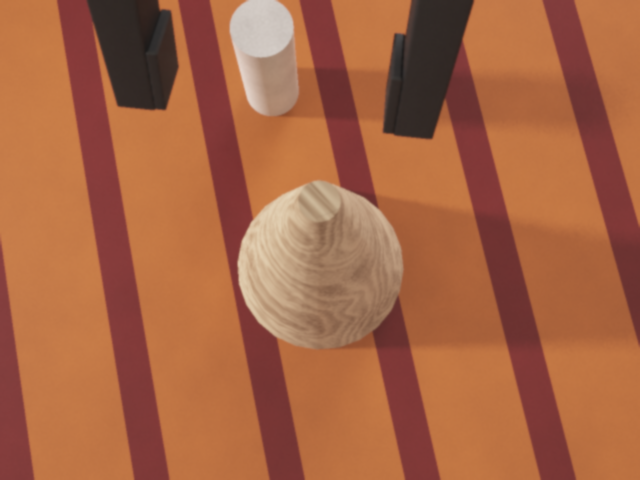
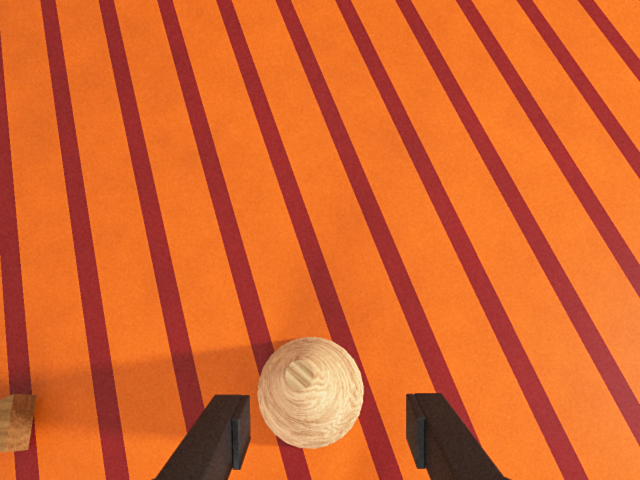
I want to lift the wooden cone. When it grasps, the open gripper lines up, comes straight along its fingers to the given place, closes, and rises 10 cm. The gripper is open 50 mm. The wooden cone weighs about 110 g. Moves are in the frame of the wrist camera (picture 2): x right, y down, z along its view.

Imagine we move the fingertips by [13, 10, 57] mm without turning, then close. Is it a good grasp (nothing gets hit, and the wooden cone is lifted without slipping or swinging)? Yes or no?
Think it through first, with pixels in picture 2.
Open fingertips: [299, 389] and [410, 388]
Their height above the table: 97 mm
Way in: a finger hits the wooden cone at [295, 390].
Answer: No

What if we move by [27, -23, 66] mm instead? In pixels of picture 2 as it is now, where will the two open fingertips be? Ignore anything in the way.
[329, 313] and [435, 312]

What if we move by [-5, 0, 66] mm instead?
[261, 361] and [368, 360]

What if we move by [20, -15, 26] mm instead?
[312, 350] and [443, 349]

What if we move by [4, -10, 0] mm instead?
[262, 384] and [417, 383]
